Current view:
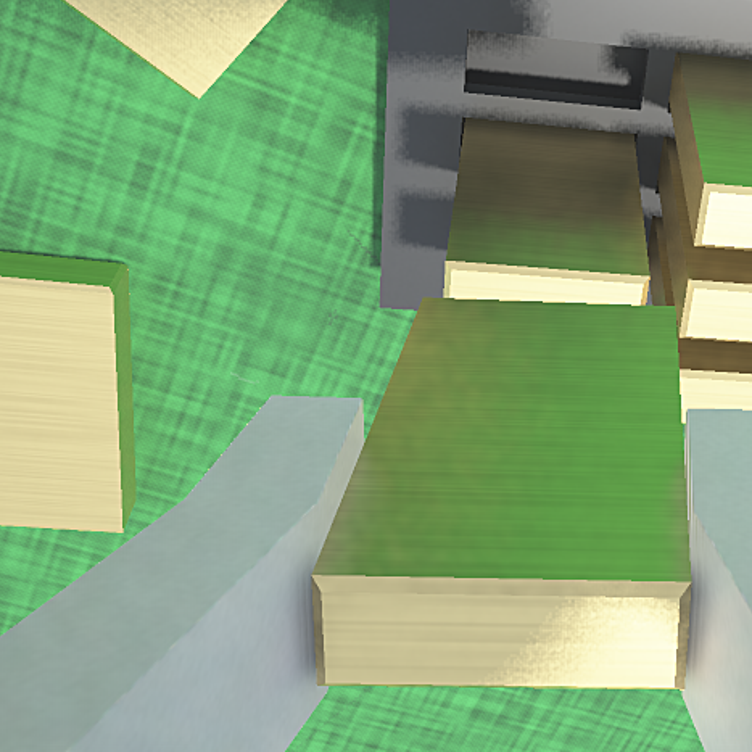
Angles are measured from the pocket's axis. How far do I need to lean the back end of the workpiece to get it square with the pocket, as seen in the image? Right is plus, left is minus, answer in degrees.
3°
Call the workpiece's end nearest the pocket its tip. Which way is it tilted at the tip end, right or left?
right
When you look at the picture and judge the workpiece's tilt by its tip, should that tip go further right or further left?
The tip should go further left.
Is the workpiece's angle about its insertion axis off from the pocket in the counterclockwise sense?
Yes.
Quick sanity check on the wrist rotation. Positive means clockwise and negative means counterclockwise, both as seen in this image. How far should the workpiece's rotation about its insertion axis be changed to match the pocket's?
4°
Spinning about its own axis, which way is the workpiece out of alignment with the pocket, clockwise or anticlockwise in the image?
It's out anticlockwise.
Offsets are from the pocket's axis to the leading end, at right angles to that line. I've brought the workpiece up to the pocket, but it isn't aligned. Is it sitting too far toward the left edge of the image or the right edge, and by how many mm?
The left edge, 1 mm
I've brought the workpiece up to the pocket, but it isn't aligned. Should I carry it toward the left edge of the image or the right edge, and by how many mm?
The right edge, 1 mm
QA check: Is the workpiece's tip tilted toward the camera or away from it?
The tip is tilted 10° away from the camera.
